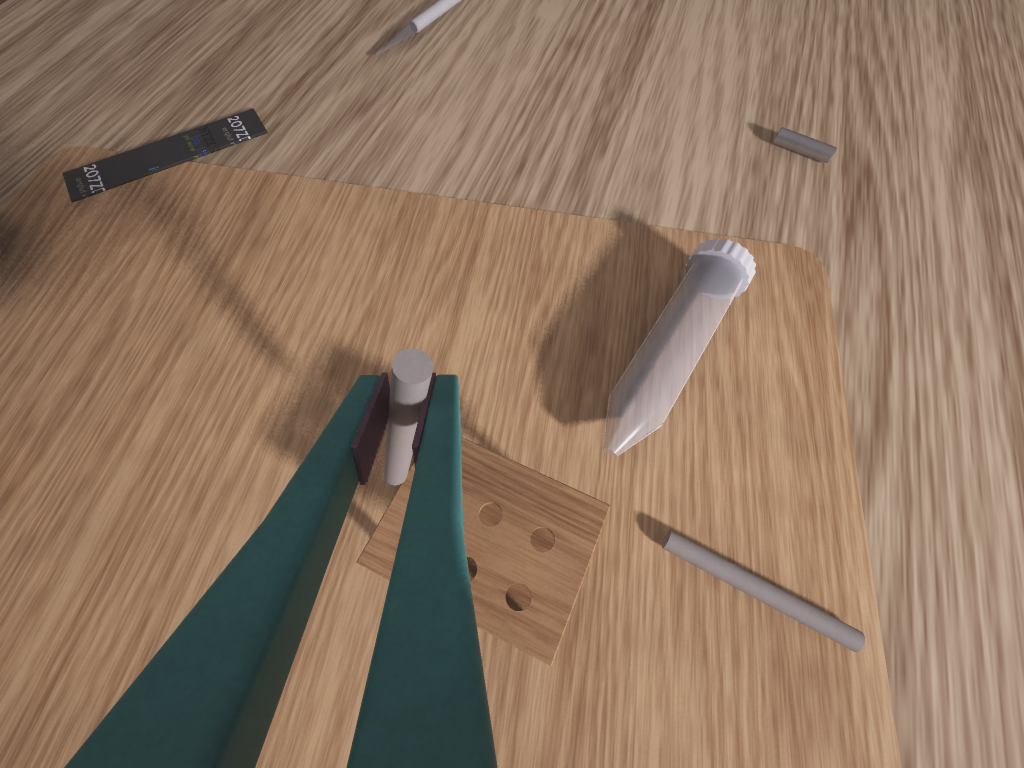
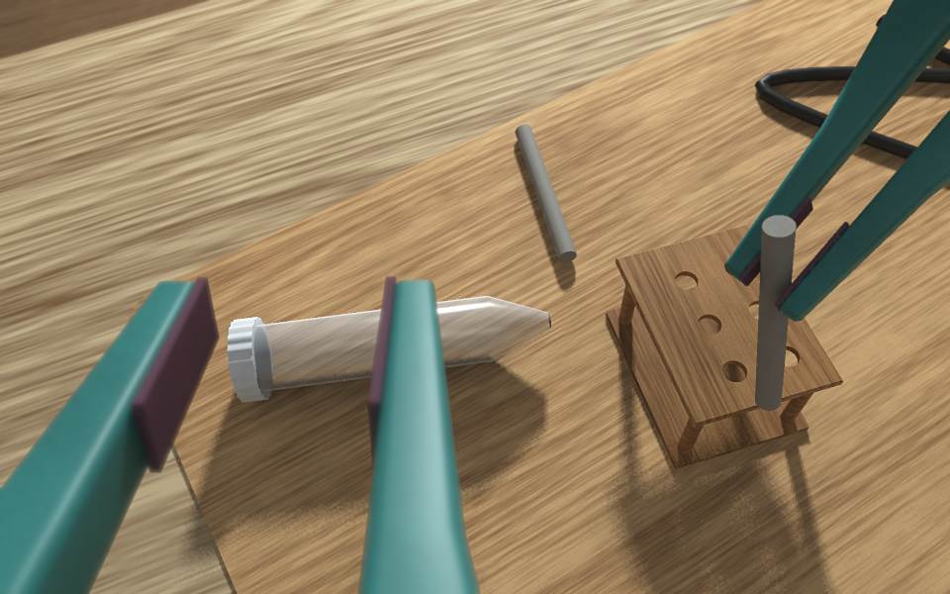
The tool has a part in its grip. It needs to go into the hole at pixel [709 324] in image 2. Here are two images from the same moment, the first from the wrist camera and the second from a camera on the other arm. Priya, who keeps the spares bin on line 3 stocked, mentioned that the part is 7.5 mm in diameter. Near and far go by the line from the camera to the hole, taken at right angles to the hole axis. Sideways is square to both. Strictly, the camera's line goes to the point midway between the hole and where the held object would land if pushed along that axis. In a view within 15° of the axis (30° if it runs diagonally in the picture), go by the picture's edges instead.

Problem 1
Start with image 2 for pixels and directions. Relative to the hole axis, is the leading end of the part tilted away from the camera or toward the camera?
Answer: Toward

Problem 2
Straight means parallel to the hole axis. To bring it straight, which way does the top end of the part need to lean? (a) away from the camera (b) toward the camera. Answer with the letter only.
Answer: b

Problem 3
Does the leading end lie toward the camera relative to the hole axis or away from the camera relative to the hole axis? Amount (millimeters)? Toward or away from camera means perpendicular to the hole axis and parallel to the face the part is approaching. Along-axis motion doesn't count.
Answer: 20.2 mm toward

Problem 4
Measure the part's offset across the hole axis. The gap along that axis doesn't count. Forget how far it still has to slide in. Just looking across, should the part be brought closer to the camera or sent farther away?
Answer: farther away

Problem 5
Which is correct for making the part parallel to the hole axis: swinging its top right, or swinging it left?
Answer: Right

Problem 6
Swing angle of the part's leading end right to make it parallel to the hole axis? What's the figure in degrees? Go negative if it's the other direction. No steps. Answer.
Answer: -14.1

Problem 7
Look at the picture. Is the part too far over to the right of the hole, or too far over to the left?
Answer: right

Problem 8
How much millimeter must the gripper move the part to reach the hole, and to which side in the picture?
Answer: 25.5 mm to the left
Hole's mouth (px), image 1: (490, 514)
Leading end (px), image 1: (395, 473)
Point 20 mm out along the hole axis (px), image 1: (488, 502)
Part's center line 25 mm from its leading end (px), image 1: (399, 448)
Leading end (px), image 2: (768, 400)
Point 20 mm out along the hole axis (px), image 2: (723, 290)
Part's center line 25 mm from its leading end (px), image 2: (771, 349)
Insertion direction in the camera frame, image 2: [0.04, 0.55, 0.84]
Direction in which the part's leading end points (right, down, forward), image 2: [0.23, 0.66, 0.72]
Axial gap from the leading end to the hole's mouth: 6.1 mm
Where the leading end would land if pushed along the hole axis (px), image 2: (762, 409)
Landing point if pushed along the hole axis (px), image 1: (399, 478)
